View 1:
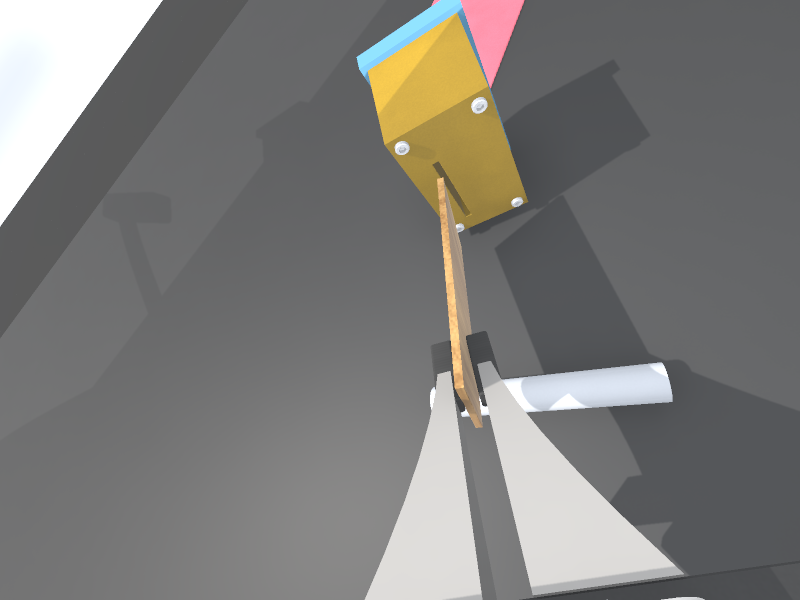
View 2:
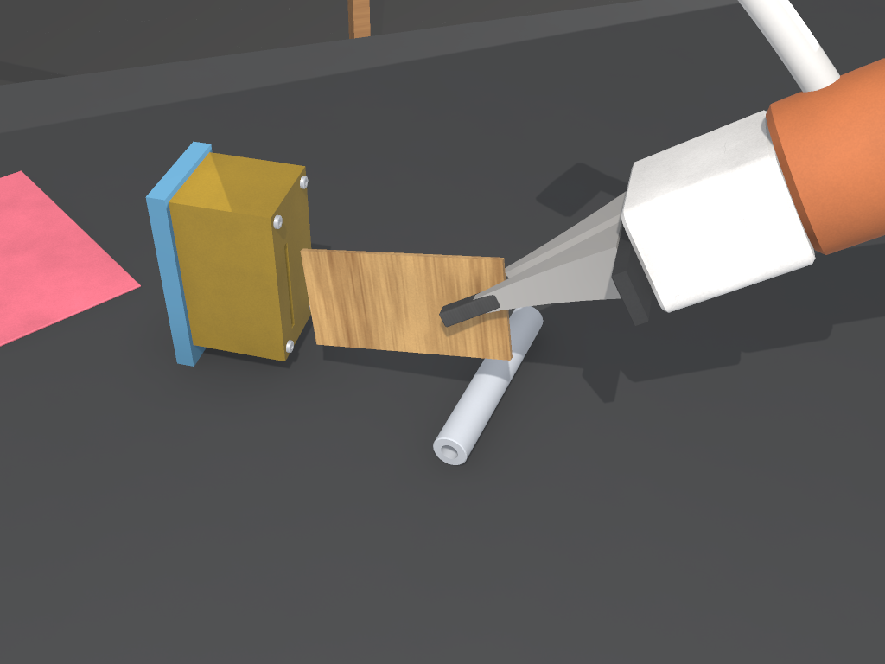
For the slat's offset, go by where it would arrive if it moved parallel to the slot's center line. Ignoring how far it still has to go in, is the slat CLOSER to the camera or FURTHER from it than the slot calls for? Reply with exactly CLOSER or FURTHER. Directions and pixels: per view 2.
CLOSER
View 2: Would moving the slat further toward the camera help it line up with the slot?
No
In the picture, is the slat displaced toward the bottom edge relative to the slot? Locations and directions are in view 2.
Yes
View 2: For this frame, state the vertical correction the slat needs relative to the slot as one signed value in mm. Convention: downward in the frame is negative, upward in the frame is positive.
+3.6 mm
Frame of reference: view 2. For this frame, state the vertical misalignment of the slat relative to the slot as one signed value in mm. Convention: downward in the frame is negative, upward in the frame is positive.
-3.6 mm
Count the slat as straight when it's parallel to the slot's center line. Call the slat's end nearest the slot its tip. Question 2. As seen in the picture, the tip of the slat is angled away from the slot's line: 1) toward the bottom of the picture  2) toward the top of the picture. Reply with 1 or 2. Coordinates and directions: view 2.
1
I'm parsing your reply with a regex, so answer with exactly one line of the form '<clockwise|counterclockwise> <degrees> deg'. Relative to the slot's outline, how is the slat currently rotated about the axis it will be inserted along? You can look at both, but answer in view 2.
clockwise 11 deg
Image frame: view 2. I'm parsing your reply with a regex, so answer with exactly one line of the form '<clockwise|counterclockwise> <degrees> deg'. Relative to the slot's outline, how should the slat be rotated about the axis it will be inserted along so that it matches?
counterclockwise 11 deg
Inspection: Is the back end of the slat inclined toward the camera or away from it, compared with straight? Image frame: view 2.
The back end is inclined 12° toward the camera.
